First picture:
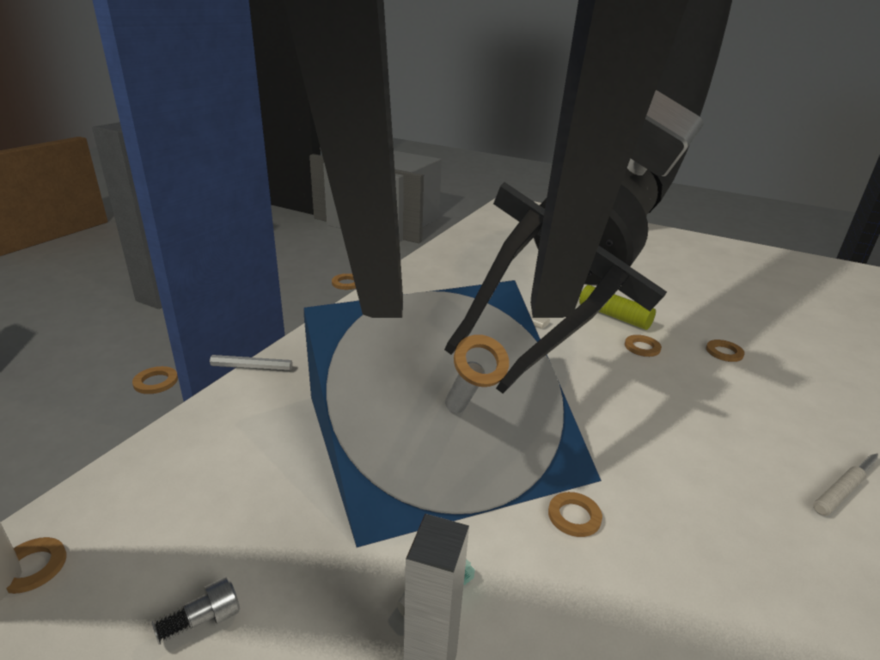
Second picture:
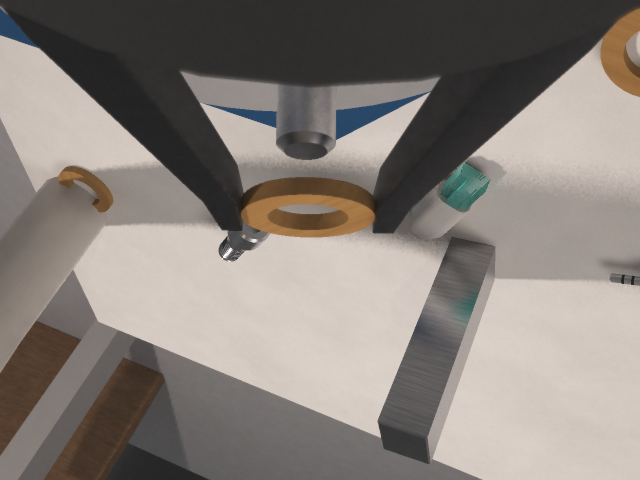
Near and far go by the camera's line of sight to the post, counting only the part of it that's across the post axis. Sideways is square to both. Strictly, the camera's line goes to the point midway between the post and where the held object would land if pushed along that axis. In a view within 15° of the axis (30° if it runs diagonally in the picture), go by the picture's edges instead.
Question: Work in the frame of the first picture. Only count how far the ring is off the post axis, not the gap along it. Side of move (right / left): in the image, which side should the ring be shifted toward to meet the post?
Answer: Left
